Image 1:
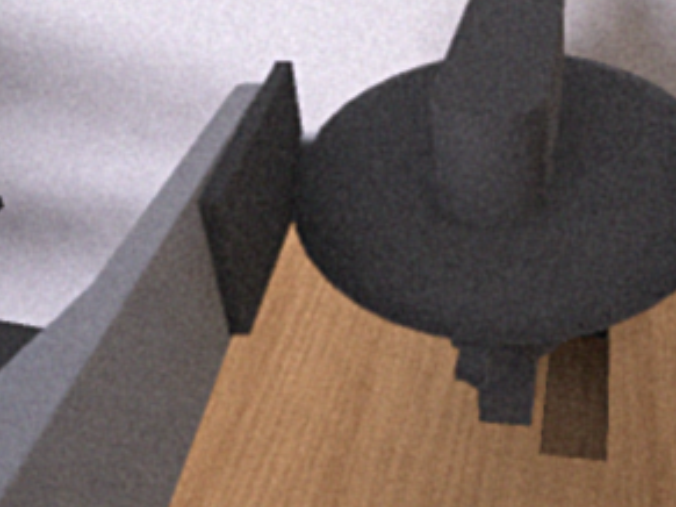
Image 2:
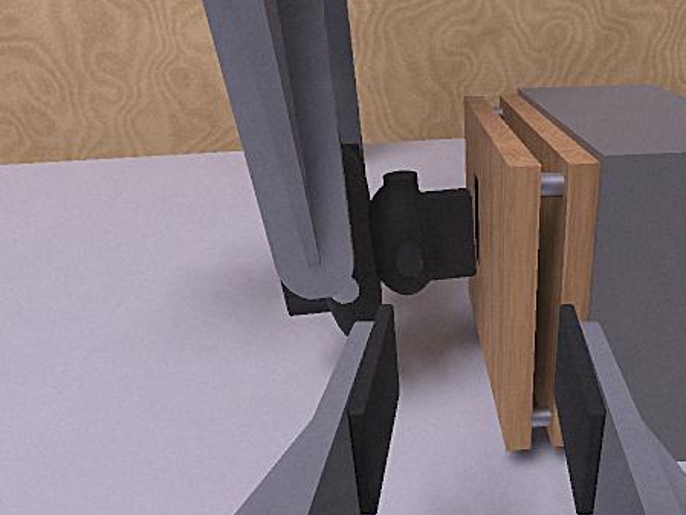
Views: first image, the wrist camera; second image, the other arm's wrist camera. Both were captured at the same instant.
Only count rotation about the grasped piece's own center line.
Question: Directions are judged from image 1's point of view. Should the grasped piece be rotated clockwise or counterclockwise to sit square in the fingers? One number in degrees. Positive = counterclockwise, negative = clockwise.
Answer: +7.0

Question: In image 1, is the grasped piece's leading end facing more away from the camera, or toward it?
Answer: Away

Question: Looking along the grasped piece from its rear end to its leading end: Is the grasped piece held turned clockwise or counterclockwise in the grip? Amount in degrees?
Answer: Clockwise, 7.0°
